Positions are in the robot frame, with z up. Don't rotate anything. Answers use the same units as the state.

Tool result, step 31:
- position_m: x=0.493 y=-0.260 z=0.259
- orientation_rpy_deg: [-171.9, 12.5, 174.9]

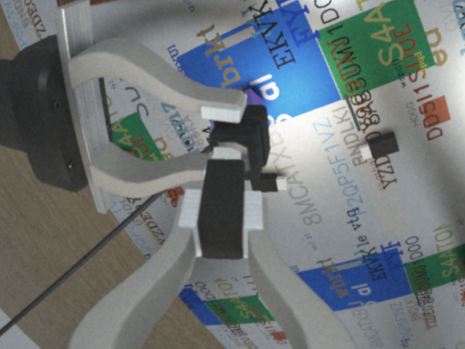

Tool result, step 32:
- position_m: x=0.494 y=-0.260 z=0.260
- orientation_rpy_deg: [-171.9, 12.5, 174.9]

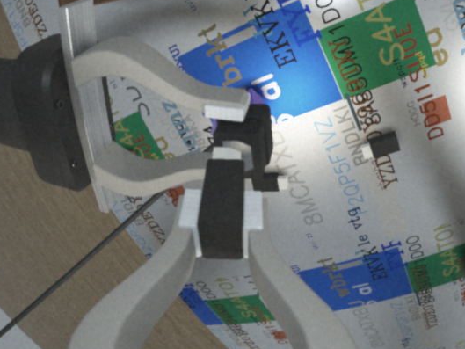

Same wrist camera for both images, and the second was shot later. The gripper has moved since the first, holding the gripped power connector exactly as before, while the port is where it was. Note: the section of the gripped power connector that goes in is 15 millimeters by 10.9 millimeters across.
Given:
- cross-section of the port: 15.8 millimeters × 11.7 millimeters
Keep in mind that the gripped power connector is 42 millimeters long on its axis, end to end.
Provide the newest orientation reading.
[-171.9, 12.5, 174.9]
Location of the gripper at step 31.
x=0.493 y=-0.260 z=0.259
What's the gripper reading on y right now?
-0.260 m
